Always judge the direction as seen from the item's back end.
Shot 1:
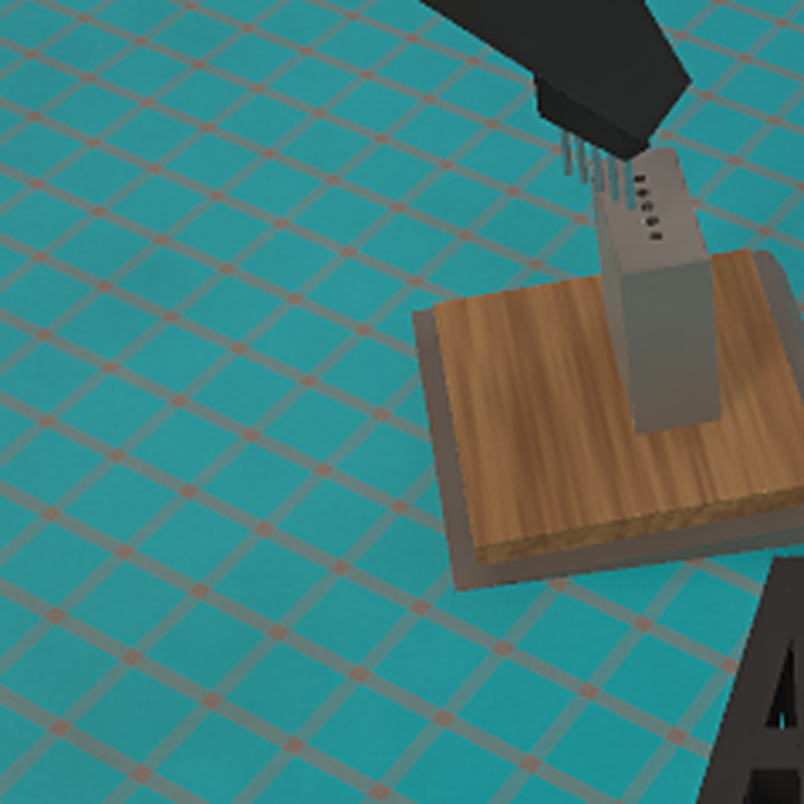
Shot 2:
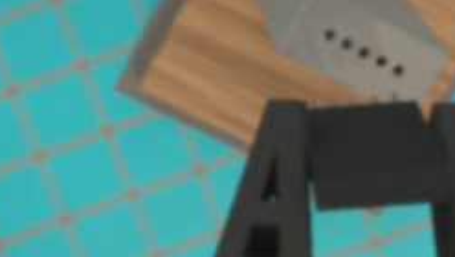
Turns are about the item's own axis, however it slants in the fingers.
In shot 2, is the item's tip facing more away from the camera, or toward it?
away
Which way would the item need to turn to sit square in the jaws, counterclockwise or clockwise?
clockwise
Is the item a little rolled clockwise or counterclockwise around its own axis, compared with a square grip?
counterclockwise
